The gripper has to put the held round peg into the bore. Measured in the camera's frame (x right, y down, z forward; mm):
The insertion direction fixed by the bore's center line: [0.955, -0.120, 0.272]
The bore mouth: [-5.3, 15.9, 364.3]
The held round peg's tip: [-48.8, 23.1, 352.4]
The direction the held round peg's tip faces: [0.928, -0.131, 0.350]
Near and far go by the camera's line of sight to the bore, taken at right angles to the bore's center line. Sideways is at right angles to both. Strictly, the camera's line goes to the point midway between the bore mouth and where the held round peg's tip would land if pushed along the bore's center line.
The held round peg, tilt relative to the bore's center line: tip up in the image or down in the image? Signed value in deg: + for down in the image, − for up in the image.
-1
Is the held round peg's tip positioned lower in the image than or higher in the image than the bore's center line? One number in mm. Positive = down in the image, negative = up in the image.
+1.7
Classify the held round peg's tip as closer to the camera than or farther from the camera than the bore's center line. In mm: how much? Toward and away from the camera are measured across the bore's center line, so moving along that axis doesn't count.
0.5 mm farther
